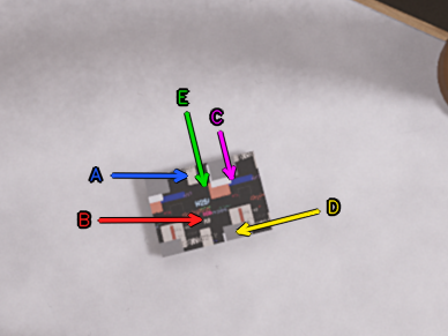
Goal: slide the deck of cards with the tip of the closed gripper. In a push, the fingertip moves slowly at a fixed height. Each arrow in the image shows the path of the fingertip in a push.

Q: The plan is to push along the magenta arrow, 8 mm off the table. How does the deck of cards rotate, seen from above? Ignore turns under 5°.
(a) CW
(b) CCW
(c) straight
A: a
